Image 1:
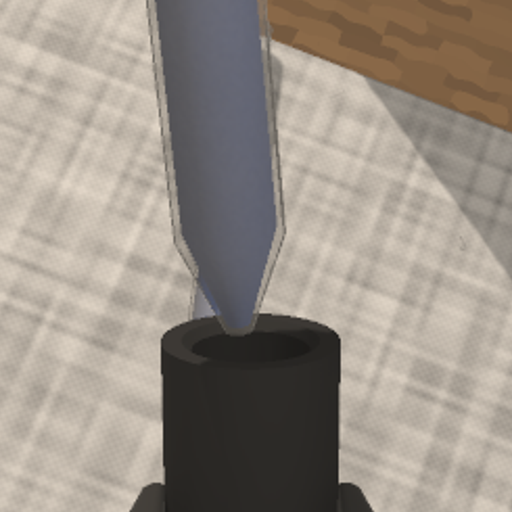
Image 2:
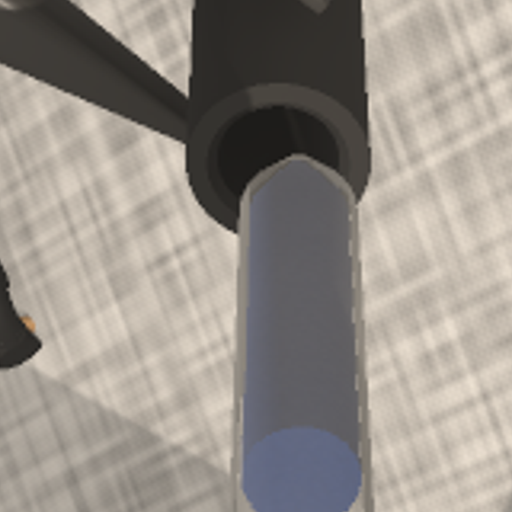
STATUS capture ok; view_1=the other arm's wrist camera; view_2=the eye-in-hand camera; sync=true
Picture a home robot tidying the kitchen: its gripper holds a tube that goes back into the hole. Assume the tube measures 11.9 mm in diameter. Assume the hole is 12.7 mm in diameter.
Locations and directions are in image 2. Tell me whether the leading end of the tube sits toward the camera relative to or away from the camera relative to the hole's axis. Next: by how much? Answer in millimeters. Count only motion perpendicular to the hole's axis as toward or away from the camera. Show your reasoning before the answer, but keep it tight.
Image 2: tip at [298, 167], hole at [278, 164]
Image 1: tip at [239, 330], hole at [250, 339]
Let g be the gap along the axis, d the offset away from image 2's camera, and s the offset to the right in image 2
s ≈ 2.1 mm
In image 2 it looks 0.3 mm out along the axis: 0.53 g + 0.85 d - 0.01 s = 0.3
In image 1 it looks 1.0 mm out along the axis: 0.95 g + 0.19 d + 0.25 s = 1.0
Solving: g = 0.5 mm, d = 0.1 mm
Answer: Away, 0.1 mm
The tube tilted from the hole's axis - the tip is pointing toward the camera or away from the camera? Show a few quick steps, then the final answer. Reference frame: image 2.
If it were straight, the tube would be seen about 32° from end-on
It's seen about 26° from end-on
Its rear end leans 32 - 26 = 6° toward the camera, so its tip points away from the camera
Answer: Away
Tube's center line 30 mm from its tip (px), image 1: [211, 54]
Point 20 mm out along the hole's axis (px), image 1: [250, 155]
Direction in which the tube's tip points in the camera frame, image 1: [0.09, 0.91, 0.39]
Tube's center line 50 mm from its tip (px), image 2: [300, 418]
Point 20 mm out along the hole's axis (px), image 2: [279, 274]
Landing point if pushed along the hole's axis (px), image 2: [298, 164]
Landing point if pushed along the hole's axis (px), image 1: [239, 335]
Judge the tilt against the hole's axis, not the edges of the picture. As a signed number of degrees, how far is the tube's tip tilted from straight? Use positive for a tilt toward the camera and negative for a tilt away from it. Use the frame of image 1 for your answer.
-4°
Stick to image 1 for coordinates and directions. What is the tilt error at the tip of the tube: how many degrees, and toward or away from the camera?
4° away from the camera
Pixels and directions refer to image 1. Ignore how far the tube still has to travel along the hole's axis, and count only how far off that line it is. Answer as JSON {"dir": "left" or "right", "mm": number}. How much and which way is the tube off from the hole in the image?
{"dir": "left", "mm": 1.2}
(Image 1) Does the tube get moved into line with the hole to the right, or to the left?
right
